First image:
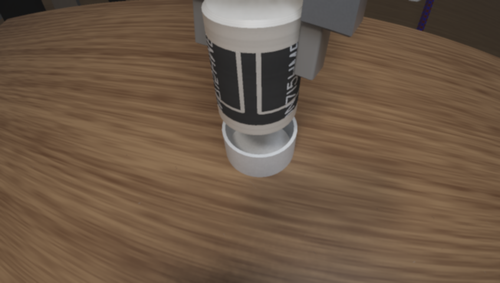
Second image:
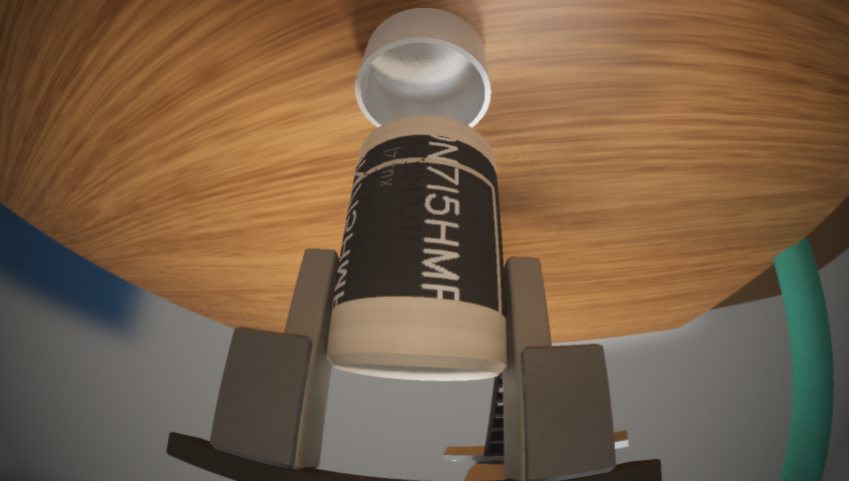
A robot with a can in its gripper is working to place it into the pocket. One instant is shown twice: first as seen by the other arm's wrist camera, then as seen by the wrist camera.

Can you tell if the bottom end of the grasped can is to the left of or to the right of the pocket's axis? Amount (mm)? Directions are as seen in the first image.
0.9 mm left

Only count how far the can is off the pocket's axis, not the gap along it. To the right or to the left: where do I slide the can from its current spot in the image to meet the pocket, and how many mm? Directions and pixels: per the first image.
To the right, 0.9 mm

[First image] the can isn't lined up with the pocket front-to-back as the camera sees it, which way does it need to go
back, away from the camera
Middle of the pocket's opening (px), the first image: [259, 125]
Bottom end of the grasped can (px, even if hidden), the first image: [257, 106]
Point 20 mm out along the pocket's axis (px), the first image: [259, 103]
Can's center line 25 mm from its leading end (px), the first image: [256, 71]
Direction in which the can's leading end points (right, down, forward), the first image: [0.04, 0.59, 0.81]
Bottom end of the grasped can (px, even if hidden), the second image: [427, 161]
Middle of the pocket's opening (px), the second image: [422, 95]
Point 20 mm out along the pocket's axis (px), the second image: [419, 135]
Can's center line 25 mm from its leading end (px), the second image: [423, 230]
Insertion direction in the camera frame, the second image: [0.05, -0.89, 0.46]
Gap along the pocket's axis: 25.2 mm
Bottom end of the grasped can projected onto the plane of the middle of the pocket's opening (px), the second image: [430, 109]
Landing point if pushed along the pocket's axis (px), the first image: [258, 134]
